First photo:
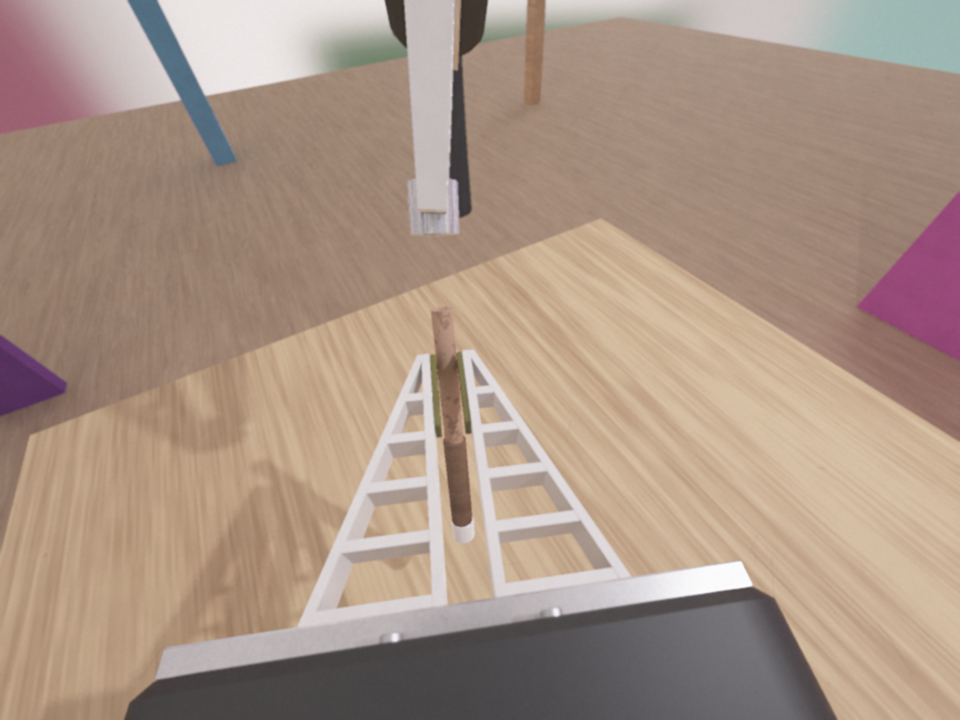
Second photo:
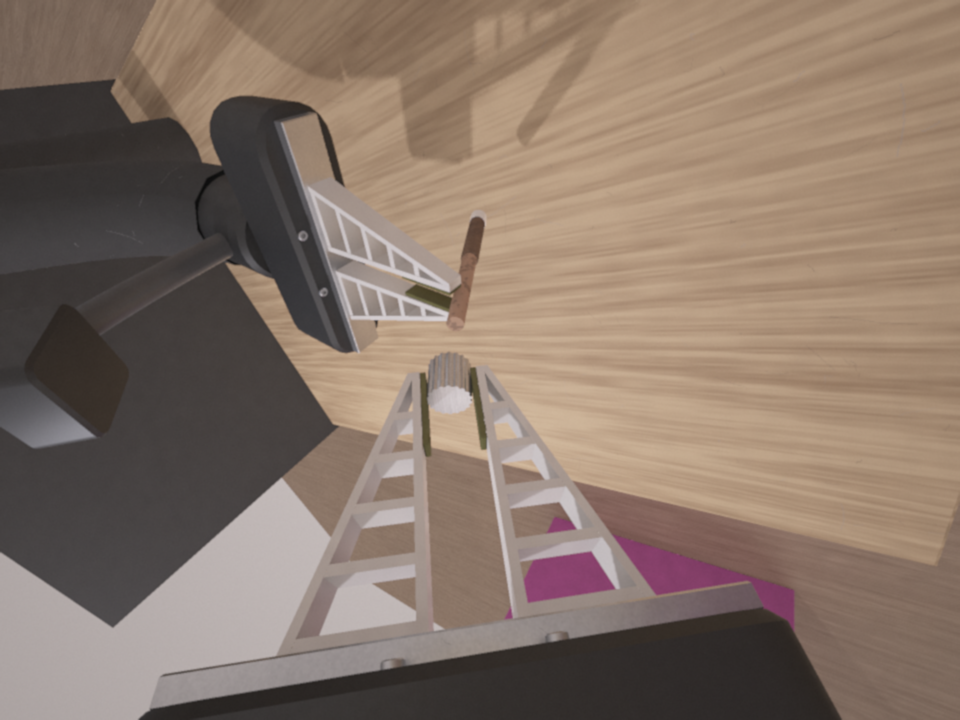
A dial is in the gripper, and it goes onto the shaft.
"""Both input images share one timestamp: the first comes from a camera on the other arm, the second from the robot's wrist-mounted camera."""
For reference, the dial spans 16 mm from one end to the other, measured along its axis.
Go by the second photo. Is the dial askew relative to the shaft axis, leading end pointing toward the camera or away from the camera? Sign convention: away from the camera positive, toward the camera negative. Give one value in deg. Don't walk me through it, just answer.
-1
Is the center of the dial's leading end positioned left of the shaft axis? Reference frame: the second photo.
no
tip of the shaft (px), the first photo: (441, 309)
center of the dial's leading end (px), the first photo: (434, 234)
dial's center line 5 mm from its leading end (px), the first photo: (434, 218)
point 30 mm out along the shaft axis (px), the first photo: (432, 221)
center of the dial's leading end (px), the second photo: (449, 366)
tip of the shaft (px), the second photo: (455, 324)
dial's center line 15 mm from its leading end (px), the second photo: (449, 397)
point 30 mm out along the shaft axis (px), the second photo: (444, 373)
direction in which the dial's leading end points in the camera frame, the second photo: [-0.04, -0.72, 0.69]
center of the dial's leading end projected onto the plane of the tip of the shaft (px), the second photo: (458, 324)
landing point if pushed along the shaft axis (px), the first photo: (442, 307)
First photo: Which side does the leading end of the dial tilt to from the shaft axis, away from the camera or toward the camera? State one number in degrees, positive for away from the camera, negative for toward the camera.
-8
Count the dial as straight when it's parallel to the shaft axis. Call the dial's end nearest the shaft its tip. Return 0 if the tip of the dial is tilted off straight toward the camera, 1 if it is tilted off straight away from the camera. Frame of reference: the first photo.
0
